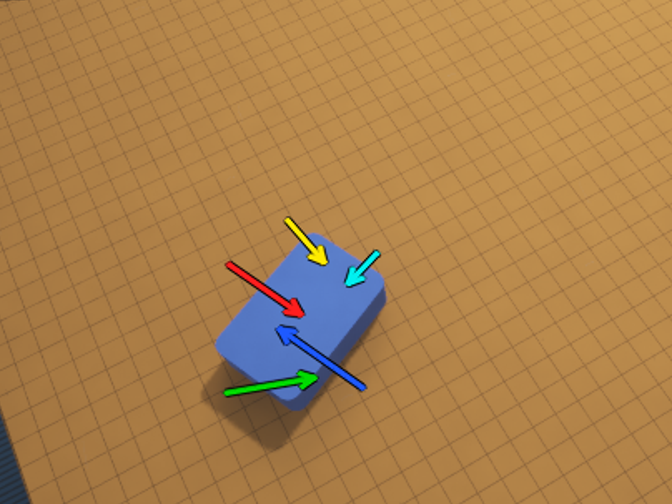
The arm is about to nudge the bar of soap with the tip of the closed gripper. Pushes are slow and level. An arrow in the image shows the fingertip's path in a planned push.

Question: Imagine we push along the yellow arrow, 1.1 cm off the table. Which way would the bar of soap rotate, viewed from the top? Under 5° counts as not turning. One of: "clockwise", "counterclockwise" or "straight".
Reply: clockwise
